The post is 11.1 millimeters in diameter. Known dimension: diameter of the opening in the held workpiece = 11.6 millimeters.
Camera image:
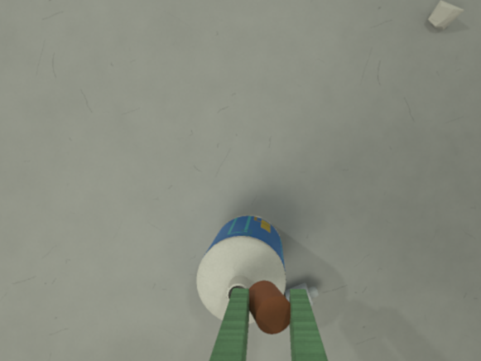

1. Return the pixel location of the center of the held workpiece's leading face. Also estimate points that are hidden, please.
(262, 297)
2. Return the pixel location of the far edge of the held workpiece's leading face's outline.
(260, 314)
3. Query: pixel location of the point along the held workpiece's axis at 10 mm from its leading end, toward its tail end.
(268, 306)
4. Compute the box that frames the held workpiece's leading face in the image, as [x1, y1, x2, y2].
[245, 280, 278, 314]
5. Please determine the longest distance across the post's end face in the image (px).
24 px
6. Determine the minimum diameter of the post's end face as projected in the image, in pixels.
23 px
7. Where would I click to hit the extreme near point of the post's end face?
(239, 283)
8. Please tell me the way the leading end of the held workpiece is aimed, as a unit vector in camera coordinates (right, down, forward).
[-0.29, -0.07, 0.95]
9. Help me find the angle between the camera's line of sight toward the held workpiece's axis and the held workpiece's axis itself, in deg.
28 deg
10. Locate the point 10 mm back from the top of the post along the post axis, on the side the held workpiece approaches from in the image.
(235, 304)
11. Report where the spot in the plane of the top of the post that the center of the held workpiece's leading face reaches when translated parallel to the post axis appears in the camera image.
(262, 295)
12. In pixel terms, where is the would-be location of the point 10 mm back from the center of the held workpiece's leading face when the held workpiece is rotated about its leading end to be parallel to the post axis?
(261, 307)
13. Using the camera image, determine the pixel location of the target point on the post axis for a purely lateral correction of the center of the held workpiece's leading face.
(237, 297)
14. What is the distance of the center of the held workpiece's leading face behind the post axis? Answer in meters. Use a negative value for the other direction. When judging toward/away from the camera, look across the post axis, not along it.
-0.0017
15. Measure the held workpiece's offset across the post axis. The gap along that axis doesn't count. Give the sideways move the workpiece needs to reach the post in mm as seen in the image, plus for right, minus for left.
-11.1 mm
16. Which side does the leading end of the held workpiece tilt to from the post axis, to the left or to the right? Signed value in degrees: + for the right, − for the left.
-17
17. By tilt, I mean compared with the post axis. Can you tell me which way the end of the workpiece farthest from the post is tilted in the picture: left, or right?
Right
